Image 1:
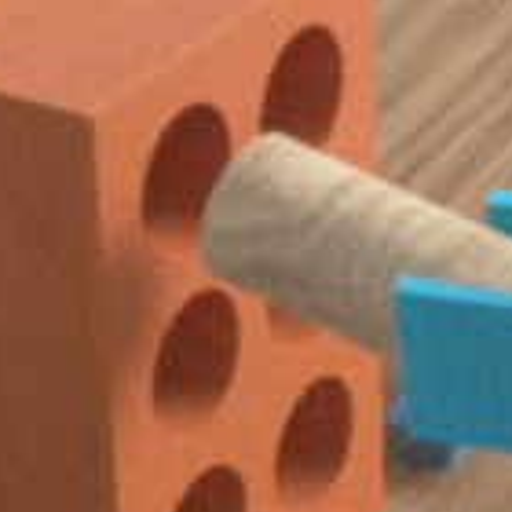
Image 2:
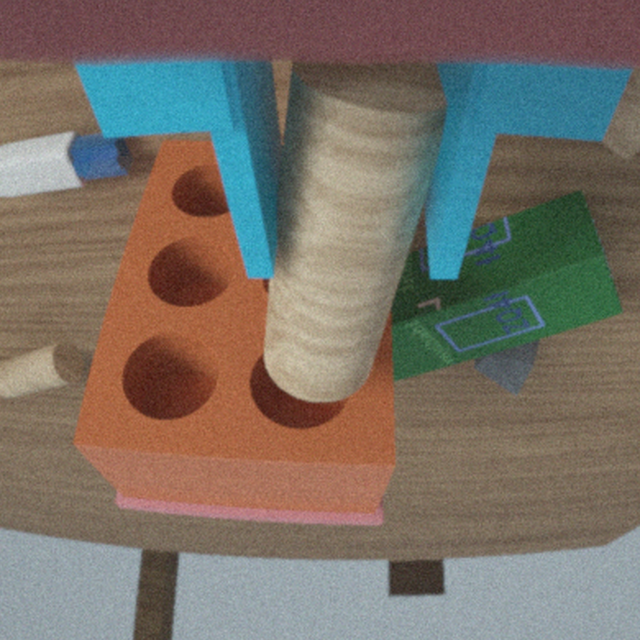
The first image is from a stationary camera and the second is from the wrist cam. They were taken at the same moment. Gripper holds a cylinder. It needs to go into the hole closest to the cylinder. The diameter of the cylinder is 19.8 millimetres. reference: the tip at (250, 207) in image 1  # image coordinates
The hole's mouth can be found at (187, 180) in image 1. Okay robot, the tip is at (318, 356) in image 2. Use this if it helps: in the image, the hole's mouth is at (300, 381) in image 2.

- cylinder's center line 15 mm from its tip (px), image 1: (345, 251)
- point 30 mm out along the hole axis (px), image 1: (388, 235)
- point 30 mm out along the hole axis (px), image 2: (299, 293)
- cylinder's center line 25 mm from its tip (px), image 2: (337, 258)
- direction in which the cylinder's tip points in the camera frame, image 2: [-0.17, 0.65, 0.74]
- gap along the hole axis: 11.8 mm
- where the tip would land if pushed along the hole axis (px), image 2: (317, 385)
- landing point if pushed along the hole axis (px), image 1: (172, 185)

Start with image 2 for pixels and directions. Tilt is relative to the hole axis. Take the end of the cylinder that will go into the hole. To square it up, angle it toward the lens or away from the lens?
Away from the lens

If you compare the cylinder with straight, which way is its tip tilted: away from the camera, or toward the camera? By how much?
Toward the camera, 7 degrees

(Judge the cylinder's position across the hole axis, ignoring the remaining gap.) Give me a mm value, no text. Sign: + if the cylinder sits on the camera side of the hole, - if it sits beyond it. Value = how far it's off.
0.8

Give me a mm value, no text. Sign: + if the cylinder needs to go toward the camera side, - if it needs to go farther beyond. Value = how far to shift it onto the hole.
-0.8

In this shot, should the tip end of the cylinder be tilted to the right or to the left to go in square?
It should be tilted to the right.

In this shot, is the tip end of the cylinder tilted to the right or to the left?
It's tilted to the left.
